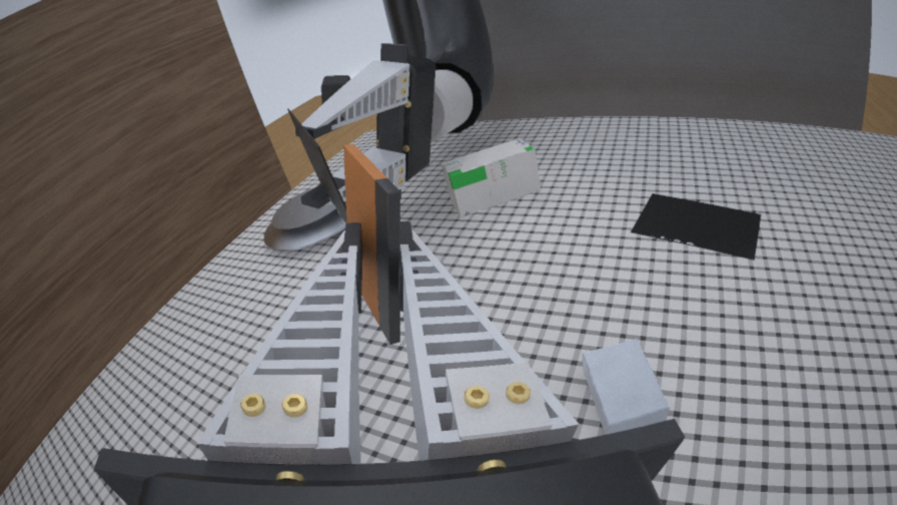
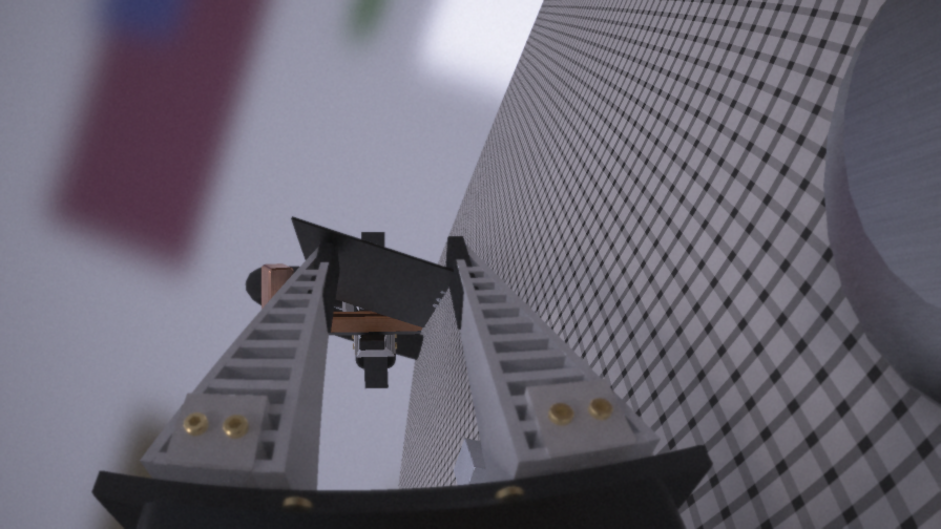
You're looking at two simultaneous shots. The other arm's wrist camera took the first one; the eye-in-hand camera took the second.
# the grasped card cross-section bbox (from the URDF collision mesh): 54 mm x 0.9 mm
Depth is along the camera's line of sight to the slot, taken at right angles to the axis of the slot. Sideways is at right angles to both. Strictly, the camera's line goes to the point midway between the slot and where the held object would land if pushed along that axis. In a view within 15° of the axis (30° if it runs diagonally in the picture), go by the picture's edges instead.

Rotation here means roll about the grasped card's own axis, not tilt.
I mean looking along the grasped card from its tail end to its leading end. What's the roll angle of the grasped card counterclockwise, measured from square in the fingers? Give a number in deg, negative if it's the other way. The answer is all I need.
-19
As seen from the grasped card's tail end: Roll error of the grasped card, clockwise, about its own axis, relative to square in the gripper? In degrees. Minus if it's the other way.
19
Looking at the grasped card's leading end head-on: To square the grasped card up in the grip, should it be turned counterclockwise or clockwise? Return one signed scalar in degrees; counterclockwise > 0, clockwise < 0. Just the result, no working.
-19
